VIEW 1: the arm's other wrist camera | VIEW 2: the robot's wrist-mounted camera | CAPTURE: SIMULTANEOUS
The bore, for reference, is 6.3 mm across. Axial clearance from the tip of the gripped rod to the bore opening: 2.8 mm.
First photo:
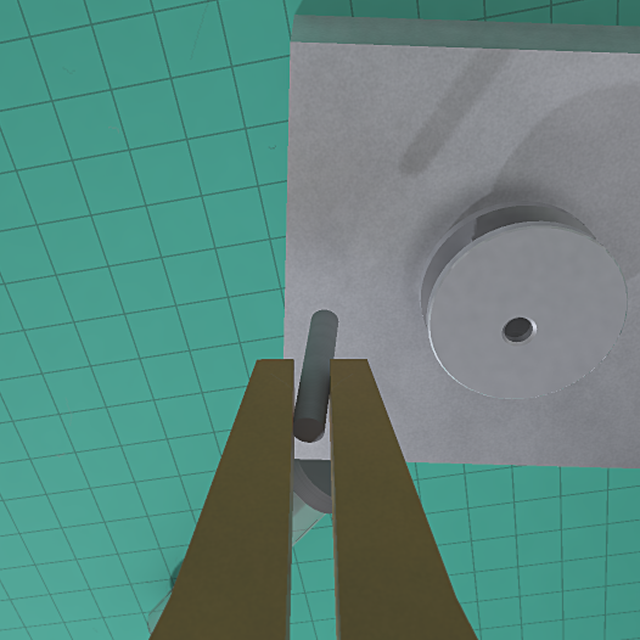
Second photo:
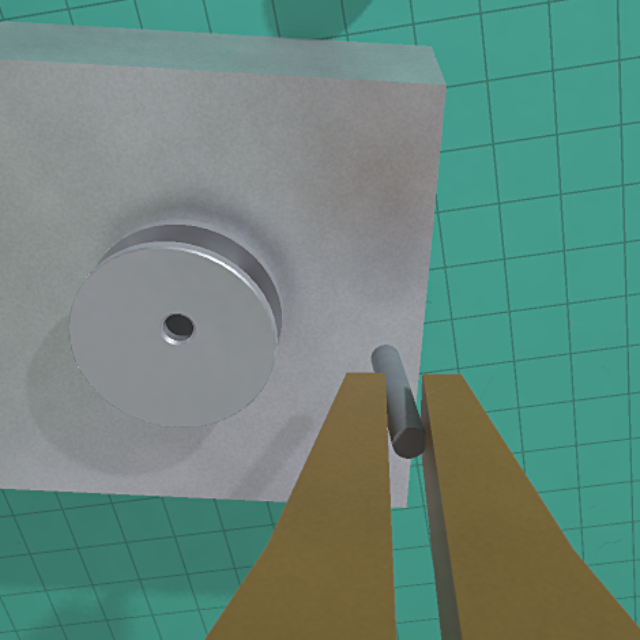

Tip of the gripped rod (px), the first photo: (324, 321)
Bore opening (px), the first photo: (519, 331)
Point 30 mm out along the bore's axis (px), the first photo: (560, 411)
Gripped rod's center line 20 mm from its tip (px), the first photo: (315, 379)
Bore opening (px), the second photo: (177, 329)
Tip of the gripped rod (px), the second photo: (385, 357)
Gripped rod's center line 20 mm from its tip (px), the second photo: (398, 403)
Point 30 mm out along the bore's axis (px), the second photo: (140, 411)
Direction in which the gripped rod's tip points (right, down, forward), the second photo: [-0.10, -0.33, 0.94]
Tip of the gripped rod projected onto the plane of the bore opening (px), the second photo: (385, 351)
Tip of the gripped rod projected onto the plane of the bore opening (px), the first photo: (324, 315)
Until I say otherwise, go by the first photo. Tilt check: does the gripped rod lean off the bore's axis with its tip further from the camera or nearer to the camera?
Nearer
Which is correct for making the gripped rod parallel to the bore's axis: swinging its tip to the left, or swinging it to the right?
Left
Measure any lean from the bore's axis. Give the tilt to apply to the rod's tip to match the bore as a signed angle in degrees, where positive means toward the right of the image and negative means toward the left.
-8°
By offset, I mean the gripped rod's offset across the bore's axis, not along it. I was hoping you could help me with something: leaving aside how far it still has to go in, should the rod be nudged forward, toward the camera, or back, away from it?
back
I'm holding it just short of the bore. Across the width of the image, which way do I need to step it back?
To the right.
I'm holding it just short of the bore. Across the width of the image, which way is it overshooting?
To the left.
